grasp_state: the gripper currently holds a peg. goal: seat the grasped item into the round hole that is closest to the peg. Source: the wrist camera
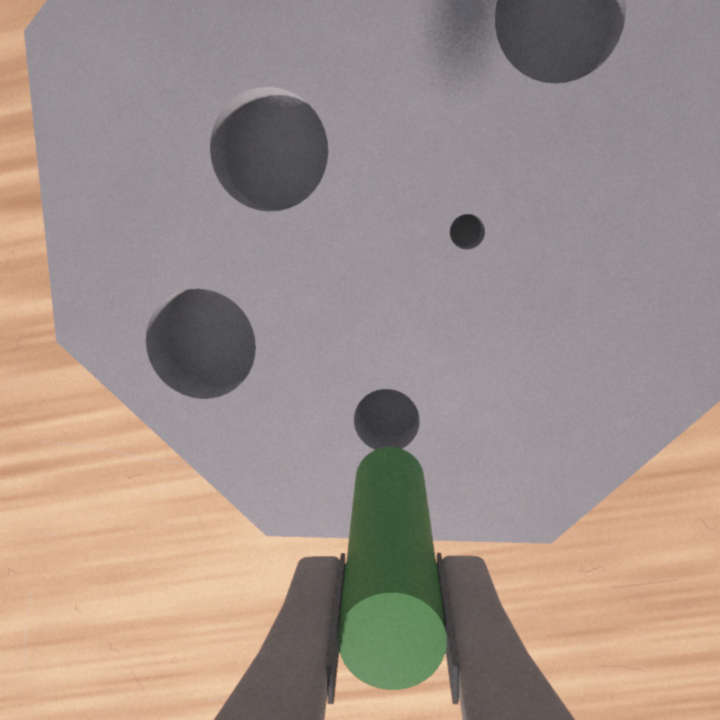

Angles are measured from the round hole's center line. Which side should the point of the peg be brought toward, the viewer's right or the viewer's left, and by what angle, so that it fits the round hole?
The viewer's right, 3°
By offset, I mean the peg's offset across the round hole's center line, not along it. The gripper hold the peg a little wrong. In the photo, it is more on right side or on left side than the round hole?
Right side
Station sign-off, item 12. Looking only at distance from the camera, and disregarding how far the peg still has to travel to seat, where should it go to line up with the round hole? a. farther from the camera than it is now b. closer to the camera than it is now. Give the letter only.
a
